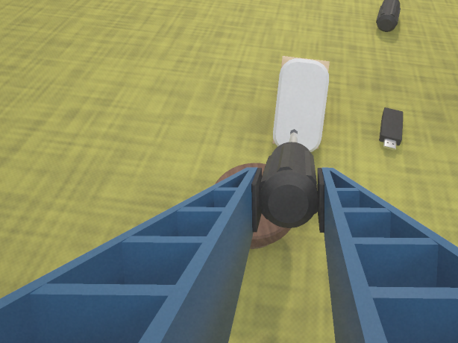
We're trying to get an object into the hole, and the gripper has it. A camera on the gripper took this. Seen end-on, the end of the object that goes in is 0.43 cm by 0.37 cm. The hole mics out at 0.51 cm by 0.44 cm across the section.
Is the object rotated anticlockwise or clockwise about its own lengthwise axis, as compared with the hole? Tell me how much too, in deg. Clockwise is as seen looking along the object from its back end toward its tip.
Hard to tell from this view: somewhere between 3° clockwise and 30° anticlockwise. A closer look or another angle would help.
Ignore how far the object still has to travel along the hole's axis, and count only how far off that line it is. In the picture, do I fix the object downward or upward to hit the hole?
Fix it downward in the picture.
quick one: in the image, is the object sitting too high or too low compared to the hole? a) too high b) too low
a
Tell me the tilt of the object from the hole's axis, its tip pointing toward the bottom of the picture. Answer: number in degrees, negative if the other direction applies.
0
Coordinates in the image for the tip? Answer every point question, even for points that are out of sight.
[293, 135]
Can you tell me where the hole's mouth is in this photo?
[293, 133]
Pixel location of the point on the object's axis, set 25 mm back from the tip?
[293, 146]
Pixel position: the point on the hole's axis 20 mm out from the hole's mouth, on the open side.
[293, 140]
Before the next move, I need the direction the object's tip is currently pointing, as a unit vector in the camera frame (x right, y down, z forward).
[0.02, -0.13, 0.99]
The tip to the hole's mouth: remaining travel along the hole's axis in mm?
Hard to tell from nearly end-on: probably 6 to 29 mm. A side view would settle it.
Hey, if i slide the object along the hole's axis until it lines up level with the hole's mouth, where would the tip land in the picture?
[294, 128]
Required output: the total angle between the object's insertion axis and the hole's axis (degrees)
0
